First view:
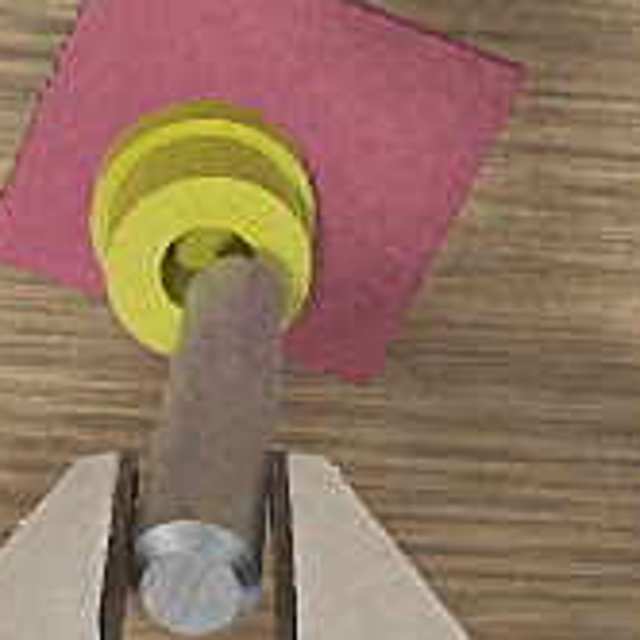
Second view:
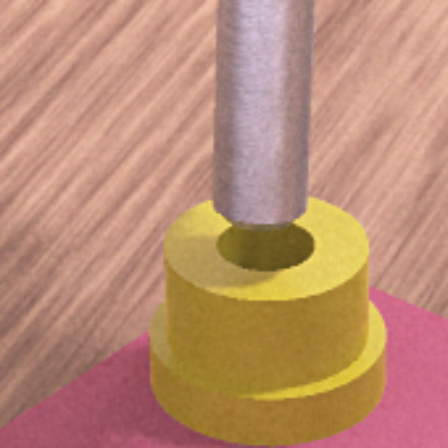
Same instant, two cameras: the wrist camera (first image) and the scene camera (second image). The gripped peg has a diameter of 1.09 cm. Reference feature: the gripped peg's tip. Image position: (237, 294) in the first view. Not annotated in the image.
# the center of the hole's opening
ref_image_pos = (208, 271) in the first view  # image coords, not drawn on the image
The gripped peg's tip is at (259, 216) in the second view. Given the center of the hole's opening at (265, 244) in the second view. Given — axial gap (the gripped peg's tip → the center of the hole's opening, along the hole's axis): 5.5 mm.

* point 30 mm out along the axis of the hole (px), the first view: (226, 429)
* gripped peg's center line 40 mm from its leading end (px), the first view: (198, 541)
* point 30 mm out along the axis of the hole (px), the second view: (263, 16)
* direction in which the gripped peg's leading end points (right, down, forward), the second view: [0.02, 0.95, 0.31]
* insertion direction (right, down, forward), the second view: [0.07, 0.89, 0.44]
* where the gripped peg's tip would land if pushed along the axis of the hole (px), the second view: (259, 257)
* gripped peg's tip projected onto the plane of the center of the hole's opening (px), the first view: (233, 270)

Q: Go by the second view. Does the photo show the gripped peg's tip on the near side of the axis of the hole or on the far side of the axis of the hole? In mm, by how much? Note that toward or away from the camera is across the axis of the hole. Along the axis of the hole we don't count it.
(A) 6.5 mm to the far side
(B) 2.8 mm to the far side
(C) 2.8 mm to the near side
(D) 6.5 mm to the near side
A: C

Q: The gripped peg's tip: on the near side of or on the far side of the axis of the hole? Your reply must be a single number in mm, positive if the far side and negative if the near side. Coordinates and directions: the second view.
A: -2.8

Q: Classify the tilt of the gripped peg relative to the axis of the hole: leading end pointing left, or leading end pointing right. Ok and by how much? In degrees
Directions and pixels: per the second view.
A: left, 2.4°

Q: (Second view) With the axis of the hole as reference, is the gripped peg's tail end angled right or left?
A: right

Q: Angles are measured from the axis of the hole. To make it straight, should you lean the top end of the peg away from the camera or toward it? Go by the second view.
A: toward
